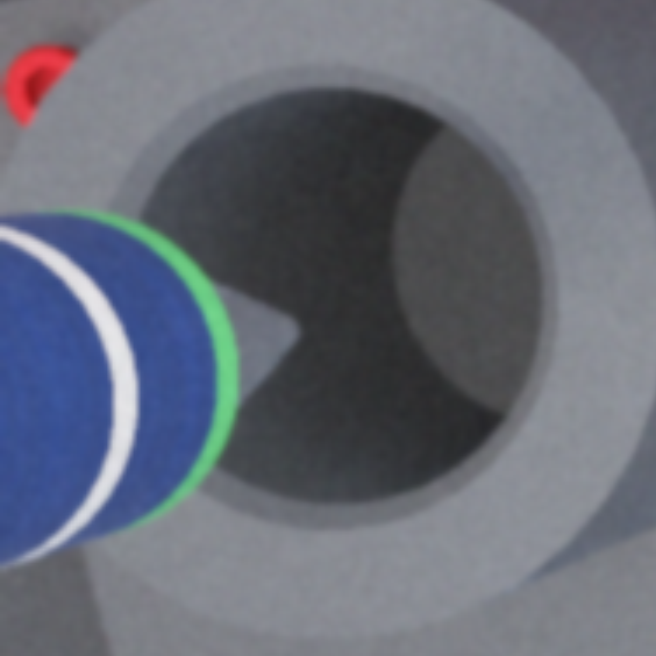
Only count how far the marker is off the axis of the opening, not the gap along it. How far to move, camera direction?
2 mm toward the camera.

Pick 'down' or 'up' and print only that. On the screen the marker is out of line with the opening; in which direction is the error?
down

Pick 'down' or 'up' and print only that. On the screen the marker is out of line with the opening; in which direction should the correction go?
up

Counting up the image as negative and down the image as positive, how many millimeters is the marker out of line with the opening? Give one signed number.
+1 mm
